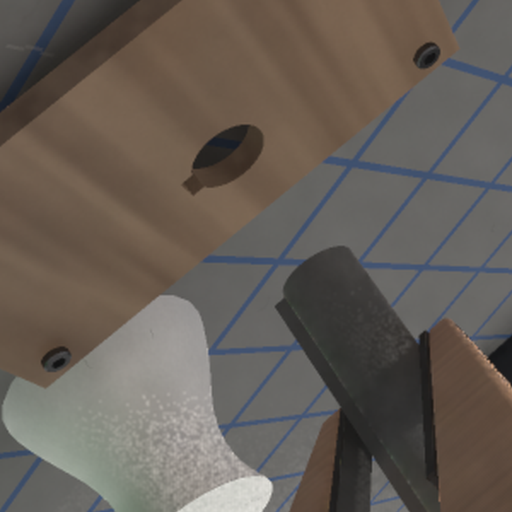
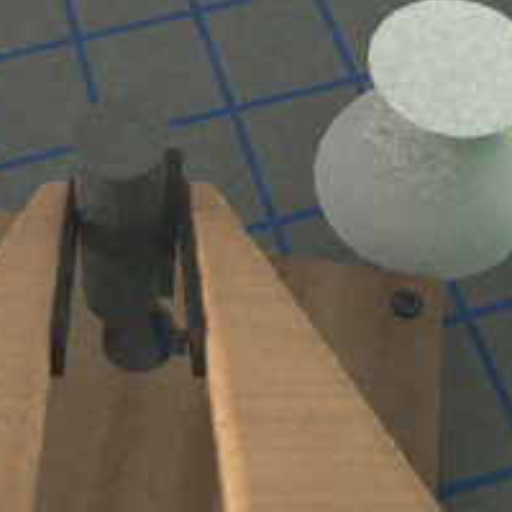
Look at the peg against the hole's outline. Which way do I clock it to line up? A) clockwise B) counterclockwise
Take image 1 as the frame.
A
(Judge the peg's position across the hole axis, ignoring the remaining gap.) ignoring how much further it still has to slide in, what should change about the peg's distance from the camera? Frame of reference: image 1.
make it farther
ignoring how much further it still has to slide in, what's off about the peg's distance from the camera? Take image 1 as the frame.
it's too close
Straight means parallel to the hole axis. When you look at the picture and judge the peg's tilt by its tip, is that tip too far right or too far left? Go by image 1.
The tip is too far right.
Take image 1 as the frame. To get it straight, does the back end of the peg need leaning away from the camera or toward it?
Toward the camera
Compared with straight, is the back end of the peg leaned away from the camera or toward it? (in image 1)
Away from the camera
